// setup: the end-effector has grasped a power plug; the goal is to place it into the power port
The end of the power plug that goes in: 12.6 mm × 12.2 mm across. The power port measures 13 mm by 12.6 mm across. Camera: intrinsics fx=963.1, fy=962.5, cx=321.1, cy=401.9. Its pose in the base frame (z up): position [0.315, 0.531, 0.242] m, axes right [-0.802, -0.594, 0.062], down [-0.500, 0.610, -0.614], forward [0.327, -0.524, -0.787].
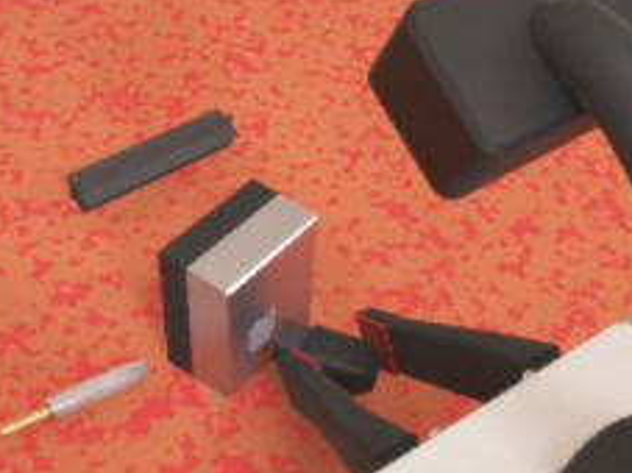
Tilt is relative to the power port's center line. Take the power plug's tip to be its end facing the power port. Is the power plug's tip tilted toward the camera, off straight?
Yes.
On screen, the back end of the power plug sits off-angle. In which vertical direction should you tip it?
Down
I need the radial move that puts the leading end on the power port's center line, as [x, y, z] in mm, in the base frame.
[0.0, 2.0, 2.4]
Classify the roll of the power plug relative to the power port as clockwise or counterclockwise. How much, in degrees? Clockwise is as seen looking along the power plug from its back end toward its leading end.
Unclear from this view: probably between 11° clockwise and 26° counterclockwise. I'd look again from closer, or from another side.
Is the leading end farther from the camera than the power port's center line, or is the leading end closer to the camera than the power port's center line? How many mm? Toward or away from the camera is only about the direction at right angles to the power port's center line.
Can't tell exactly from this view: probably between 4.0 mm closer and 7.0 mm farther. A closer look or another angle would help.
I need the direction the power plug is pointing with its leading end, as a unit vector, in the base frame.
[0.92, 0.36, 0.12]
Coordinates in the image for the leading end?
(277, 341)
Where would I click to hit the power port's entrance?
(261, 332)
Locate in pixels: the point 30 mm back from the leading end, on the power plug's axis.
(357, 368)
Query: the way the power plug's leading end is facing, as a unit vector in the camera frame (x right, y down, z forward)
[-0.95, -0.32, 0.02]
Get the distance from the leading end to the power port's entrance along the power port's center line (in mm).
5.4 mm
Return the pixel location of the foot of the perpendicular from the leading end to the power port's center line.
(273, 340)
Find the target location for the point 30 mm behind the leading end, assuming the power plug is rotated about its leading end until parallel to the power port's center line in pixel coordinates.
(345, 383)
